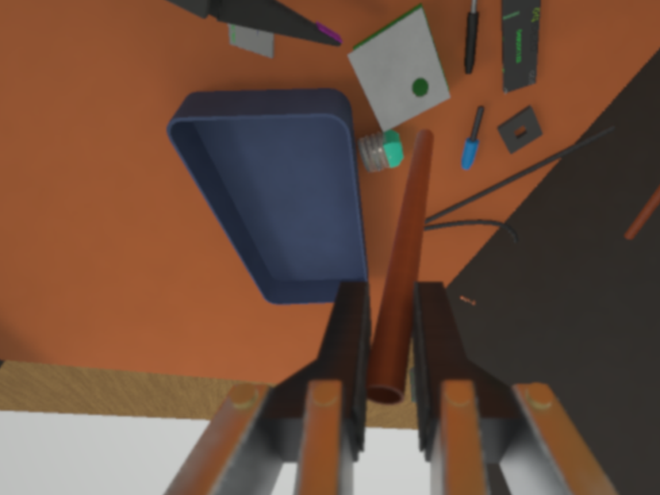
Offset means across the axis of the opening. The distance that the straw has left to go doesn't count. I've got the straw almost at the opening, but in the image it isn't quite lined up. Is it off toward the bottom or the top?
bottom
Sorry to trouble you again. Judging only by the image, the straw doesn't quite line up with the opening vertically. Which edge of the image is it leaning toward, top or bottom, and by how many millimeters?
Bottom, 11.7 mm
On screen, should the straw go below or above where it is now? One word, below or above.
above
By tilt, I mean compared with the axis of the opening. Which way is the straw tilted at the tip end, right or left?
Right
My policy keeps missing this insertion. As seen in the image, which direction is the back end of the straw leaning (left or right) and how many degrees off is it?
Left, 4 degrees
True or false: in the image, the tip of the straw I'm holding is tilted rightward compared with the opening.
True
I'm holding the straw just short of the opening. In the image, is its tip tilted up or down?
Up
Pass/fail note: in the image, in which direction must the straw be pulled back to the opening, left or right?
Left
